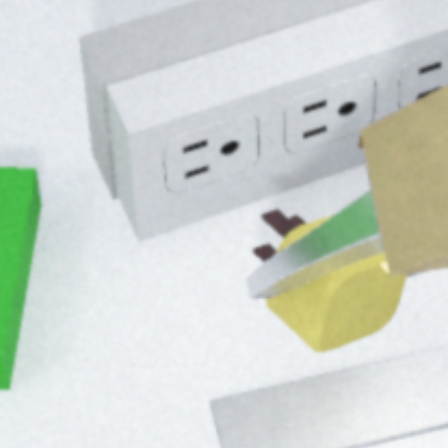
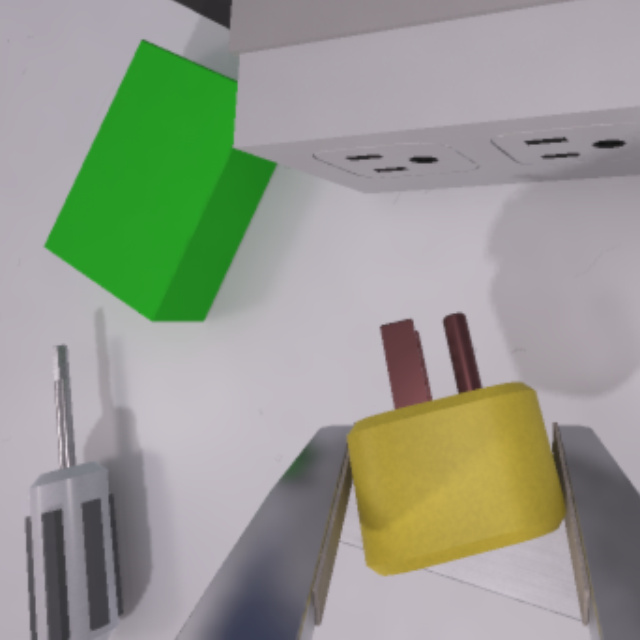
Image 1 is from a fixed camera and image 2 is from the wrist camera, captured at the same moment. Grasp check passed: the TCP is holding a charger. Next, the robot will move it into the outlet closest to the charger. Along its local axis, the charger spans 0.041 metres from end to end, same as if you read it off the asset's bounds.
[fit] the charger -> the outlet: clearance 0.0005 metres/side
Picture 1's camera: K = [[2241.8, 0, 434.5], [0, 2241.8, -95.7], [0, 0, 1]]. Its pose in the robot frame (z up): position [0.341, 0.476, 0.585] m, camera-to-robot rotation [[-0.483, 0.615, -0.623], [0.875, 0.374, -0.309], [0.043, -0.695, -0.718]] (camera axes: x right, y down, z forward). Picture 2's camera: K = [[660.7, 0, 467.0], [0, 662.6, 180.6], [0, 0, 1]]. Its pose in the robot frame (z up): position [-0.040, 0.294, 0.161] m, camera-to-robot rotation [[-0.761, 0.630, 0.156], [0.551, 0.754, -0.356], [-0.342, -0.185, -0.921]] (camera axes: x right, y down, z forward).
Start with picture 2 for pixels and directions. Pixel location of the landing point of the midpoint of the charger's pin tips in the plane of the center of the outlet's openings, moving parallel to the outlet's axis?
[427, 157]
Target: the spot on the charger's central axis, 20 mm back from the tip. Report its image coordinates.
[446, 425]
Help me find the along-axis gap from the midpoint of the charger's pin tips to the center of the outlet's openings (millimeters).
34 mm
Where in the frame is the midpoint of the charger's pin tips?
[425, 322]
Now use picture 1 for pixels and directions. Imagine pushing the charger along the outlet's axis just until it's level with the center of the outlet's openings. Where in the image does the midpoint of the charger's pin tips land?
[234, 142]
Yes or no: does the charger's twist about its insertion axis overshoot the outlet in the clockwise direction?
Yes
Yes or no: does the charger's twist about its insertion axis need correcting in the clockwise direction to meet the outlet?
No
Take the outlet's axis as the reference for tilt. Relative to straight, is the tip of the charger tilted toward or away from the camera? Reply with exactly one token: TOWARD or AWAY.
AWAY
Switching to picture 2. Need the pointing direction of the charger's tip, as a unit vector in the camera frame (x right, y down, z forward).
[-0.23, -0.90, 0.38]
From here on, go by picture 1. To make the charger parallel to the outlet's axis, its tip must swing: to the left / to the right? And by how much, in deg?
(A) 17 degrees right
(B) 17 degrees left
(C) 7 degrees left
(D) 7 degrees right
A
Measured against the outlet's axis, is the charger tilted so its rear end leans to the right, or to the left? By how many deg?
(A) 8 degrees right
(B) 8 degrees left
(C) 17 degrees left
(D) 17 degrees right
D
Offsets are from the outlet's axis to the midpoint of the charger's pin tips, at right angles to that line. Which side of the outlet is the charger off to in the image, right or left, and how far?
Right, 8 mm
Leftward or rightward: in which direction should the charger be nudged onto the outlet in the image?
Leftward
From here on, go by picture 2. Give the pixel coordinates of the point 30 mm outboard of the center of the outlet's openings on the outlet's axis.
[396, 302]
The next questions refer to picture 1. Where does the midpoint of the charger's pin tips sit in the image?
[277, 225]
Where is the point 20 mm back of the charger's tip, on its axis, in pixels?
[319, 263]
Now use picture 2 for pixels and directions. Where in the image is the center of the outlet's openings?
[399, 162]
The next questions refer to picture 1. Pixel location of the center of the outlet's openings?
[212, 154]
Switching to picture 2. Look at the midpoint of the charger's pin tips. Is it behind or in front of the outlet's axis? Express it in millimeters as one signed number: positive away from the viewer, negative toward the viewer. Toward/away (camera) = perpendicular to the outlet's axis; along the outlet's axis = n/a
-5
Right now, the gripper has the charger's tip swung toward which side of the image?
Left
